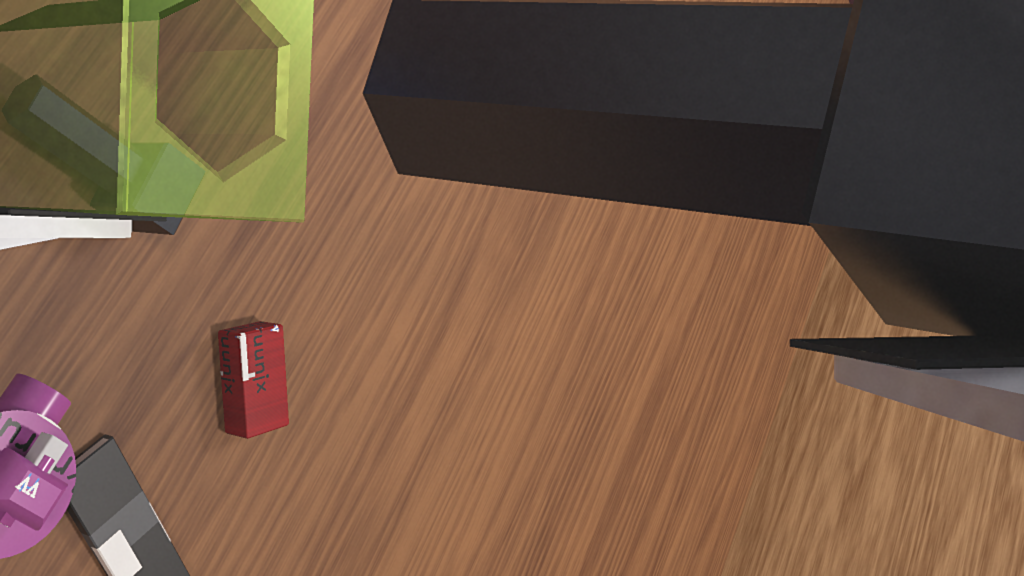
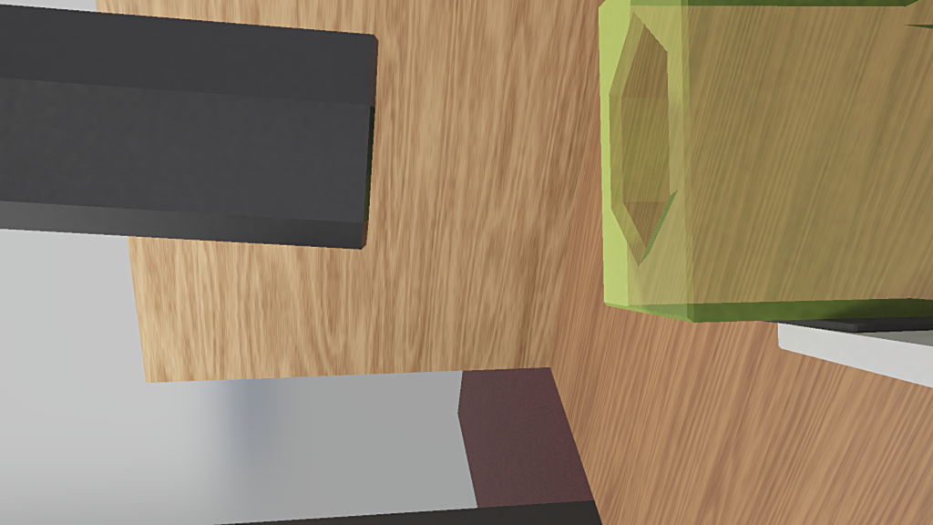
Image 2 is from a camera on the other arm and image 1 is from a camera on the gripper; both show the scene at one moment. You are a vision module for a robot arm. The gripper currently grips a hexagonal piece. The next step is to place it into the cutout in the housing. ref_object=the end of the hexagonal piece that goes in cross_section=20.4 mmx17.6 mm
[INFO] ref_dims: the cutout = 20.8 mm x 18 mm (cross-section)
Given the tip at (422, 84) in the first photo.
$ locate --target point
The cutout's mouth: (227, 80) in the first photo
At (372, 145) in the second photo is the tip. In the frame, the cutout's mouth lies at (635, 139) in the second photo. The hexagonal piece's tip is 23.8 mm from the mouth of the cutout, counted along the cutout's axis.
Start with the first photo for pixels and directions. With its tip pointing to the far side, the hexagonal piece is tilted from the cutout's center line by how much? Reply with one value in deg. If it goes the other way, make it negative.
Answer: 2

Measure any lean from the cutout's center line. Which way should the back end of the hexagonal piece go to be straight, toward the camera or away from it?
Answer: Away from the camera, by 2°.
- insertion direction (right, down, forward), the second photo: [1.00, -0.02, 0.09]
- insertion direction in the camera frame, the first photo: [-0.85, -0.08, 0.52]

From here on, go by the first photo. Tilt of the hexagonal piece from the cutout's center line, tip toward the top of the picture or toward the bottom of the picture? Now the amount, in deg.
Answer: up, 4°

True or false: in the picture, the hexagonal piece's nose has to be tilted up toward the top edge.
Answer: False
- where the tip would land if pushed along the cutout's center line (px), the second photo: (622, 143)
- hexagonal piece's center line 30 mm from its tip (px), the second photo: (38, 122)

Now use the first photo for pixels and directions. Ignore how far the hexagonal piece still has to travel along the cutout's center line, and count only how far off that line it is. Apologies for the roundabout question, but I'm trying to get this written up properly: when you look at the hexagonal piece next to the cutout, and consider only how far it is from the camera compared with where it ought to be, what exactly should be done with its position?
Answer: Move it closer to the camera
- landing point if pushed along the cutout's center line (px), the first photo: (258, 88)
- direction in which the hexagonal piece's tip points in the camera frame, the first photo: [-0.84, -0.15, 0.53]

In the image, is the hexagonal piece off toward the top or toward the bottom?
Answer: Bottom

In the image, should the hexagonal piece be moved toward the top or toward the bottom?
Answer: Top
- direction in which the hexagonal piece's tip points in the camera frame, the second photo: [0.99, 0.06, 0.11]
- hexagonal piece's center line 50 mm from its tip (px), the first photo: (905, 117)

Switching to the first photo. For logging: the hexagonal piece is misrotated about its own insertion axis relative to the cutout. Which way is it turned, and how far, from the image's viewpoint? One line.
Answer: clockwise 17 degrees
